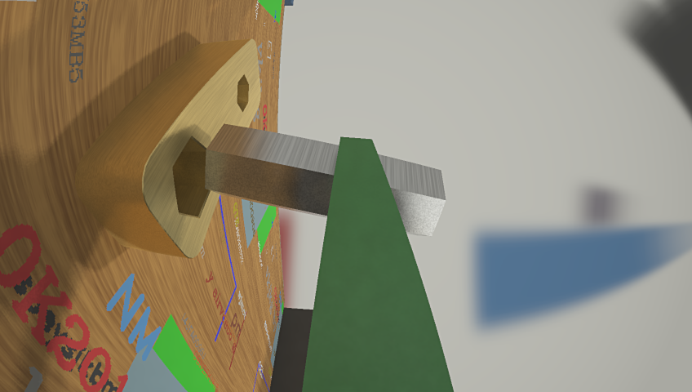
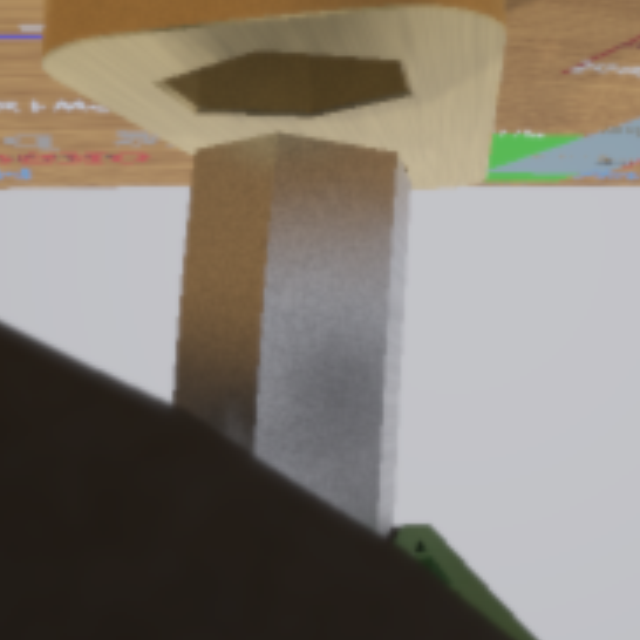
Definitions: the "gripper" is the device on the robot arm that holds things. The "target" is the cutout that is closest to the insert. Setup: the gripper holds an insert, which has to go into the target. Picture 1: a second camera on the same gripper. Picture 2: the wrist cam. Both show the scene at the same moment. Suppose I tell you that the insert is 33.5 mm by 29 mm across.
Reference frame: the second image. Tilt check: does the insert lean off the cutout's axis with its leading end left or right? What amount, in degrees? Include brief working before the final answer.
Leading end at (306, 166)
30 mm back along its center line: (291, 372)
If it were straight, that would be at (317, 372)
The difference has a component of 25.3 px left
At about 6.97 px/mm, that's 25.3 / 6.97 = 3.6 mm
Its back end leans asin(3.6 / 30) = 7° that way, so its leading end points right
Answer: Right, 7°

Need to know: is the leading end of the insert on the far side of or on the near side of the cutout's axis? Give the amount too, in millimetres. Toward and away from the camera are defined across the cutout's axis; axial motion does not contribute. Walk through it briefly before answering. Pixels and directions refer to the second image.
The second image: leading end at (306, 166), cutout at (288, 88)
The first image: leading end at (220, 160), cutout at (194, 178)
Let g be the gap along the axis, d the offset away from the second image's camera, and s the offset to the right in the second image
s ≈ 2.2 mm
In the second image it looks 11.4 mm out along the axis: 0.97 g + 0.25 d = 11.4
In the first image it looks -9.0 mm across the axis (down is positive): -0.61 d - 0.79 s = -9.0
Solving: g = 8.7 mm, d = 11.9 mm
Answer: Far side, 11.9 mm

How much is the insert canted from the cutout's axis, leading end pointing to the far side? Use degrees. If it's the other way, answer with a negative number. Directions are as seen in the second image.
+5

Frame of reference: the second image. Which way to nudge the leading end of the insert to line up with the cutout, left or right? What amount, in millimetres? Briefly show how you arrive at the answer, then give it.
Leading end at (306, 166), cutout at (288, 88)
Gap along the axis ≈ 8.7 mm
Pushed straight in, it lands at (304, 108)
Its miss has a component of 15.2 px right
Scale that way ≈ 7.05 px/mm
Offset = 15.2 / 7.05 = 2.2 mm
Answer: Left, 2.2 mm

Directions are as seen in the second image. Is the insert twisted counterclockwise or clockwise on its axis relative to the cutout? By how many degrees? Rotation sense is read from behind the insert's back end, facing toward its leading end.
Counterclockwise, 3°
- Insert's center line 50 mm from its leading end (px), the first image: (328, 182)
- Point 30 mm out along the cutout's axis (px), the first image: (258, 181)
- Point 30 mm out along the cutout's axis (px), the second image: (298, 312)
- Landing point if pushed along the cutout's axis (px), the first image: (204, 159)
